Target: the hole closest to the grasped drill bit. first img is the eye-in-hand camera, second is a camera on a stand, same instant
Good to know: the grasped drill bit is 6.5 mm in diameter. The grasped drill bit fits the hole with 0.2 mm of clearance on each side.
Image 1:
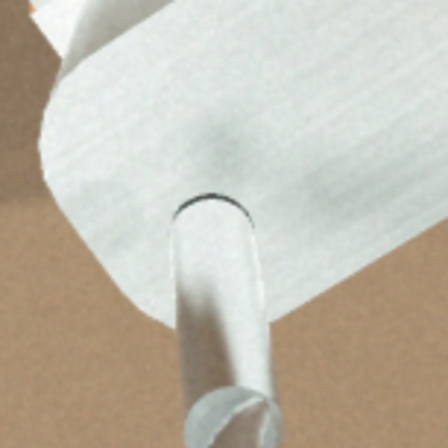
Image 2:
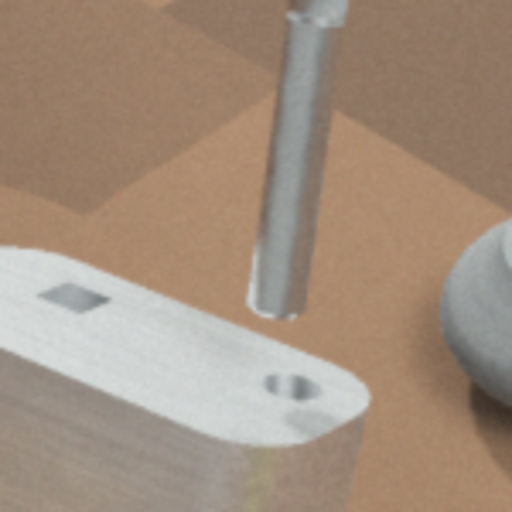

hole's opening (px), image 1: (211, 233)
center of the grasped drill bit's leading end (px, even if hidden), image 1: (211, 236)
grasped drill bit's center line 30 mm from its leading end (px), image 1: (231, 405)
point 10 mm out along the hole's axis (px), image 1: (206, 281)
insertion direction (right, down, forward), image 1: [0.05, -0.37, 0.93]
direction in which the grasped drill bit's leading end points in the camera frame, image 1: [-0.04, -0.37, 0.93]
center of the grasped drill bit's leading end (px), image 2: (275, 311)
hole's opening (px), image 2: (291, 386)
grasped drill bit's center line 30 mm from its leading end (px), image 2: (311, 53)
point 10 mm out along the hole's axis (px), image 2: (306, 306)
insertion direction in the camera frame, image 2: [-0.20, 0.93, 0.31]
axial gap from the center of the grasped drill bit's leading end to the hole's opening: 9.3 mm
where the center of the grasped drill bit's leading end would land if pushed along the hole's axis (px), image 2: (262, 386)
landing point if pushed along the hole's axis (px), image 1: (216, 193)

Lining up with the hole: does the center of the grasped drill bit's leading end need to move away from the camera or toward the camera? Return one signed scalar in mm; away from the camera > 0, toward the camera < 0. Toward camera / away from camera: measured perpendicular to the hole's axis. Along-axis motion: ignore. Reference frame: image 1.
3.5

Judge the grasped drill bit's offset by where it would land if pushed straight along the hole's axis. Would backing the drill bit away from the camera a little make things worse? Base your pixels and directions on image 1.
No

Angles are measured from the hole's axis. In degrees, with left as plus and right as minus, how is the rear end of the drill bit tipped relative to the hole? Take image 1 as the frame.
-5°

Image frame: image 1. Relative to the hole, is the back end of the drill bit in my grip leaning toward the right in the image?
Yes
